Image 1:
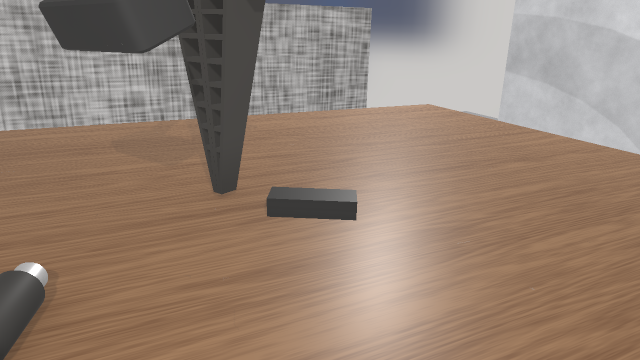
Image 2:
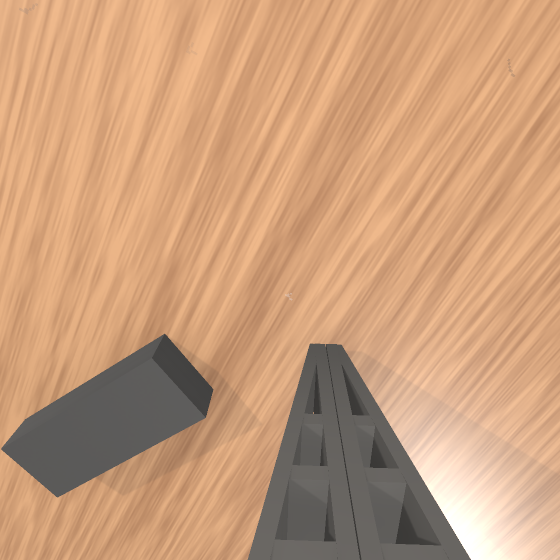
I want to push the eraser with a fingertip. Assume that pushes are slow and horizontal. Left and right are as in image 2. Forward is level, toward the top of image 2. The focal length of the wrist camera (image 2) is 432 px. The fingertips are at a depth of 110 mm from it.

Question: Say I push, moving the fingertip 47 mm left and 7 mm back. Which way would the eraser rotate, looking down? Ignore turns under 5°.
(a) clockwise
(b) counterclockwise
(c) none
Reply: b

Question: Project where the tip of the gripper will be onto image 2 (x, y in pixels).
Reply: [145, 384]

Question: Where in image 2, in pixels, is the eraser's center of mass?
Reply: [109, 418]

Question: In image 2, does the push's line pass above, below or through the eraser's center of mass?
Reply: Above it

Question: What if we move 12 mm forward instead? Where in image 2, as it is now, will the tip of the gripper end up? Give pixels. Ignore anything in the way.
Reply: [326, 323]
